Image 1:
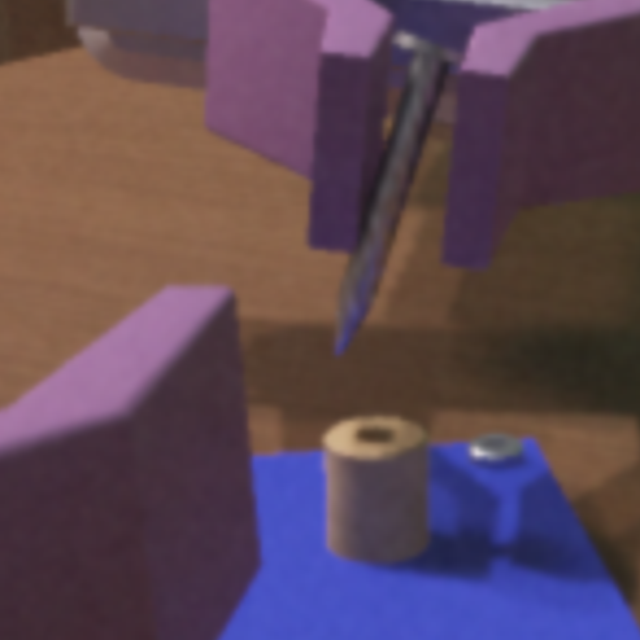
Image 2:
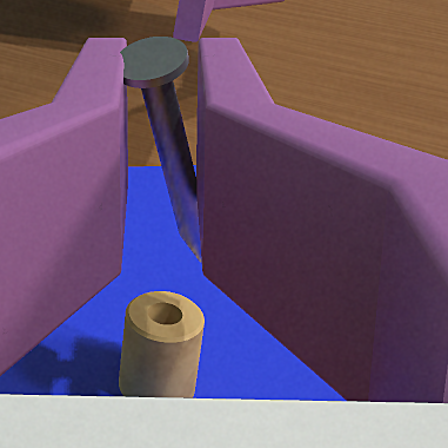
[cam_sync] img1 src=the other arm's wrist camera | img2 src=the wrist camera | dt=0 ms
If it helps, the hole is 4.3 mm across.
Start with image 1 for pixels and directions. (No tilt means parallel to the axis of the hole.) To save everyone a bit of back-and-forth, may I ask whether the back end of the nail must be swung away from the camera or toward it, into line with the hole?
Toward

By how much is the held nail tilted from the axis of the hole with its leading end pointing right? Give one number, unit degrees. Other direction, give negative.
-18

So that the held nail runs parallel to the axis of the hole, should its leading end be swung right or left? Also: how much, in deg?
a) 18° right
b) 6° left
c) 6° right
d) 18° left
a
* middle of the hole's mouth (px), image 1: [376, 434]
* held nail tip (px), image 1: [337, 354]
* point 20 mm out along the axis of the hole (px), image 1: [375, 229]
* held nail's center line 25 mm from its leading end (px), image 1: [420, 95]
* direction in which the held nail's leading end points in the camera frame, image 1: [-0.32, 0.94, 0.10]
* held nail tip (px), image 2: [201, 260]
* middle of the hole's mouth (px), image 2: [165, 313]
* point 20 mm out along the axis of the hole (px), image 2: [182, 170]
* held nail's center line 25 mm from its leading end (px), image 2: [159, 94]
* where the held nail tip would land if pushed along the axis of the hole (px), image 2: [193, 315]
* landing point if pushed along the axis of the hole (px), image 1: [339, 434]

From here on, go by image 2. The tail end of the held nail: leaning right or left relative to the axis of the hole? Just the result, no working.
left
